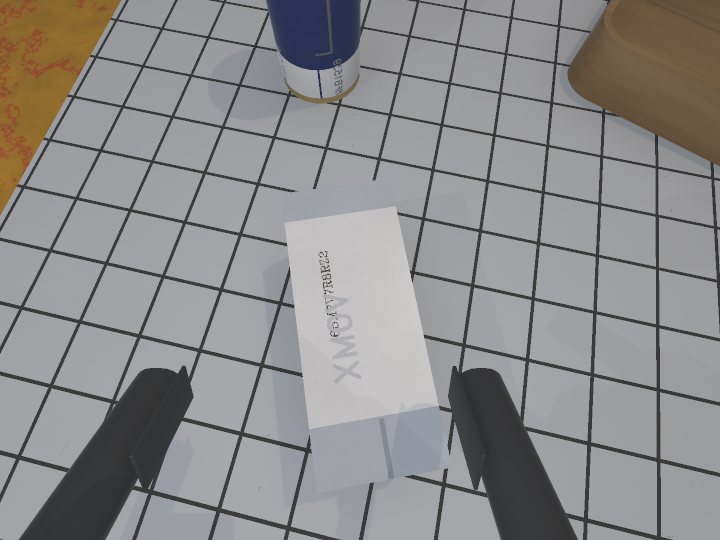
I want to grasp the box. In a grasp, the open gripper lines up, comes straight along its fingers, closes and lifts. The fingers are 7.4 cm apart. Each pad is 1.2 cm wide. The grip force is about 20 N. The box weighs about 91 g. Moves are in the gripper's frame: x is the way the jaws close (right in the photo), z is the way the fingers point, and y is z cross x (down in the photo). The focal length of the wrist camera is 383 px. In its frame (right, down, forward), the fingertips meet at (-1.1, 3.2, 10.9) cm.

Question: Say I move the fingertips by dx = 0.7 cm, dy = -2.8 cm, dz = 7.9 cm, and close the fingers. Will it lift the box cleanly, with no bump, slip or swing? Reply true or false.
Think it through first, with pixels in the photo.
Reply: Open fingertips: (263, 200) and (434, 201)
Their height above the table: 6.4 cm
Way in: clear.
The fingers overlap it by 1.0 cm from their tips.
Width at the pads: 4.8 cm
Once gripped, the pads press on it about 10° from head-on.
Weight: about 91 g
Center of mass: (357, 329)
The pads can hold that.
Answer: true
